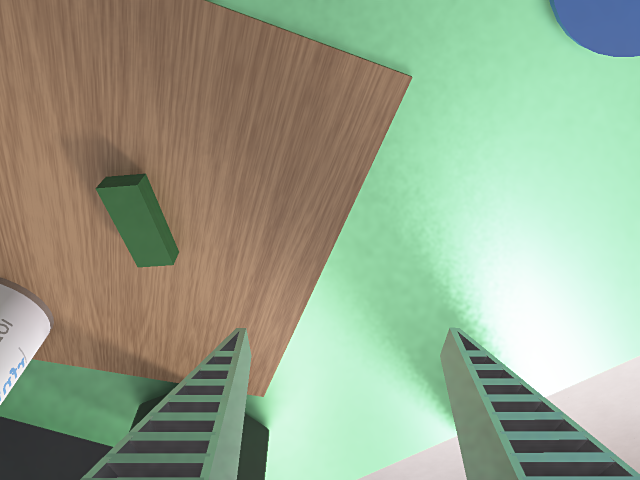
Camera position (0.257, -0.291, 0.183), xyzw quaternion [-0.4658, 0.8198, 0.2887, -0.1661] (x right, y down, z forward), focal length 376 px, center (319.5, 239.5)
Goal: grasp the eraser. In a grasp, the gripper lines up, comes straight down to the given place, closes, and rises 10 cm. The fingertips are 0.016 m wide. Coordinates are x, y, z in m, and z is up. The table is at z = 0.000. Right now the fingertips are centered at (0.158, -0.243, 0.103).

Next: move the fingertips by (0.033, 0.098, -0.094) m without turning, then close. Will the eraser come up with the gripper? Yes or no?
Yes

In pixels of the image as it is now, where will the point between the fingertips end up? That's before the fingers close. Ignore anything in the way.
(160, 229)
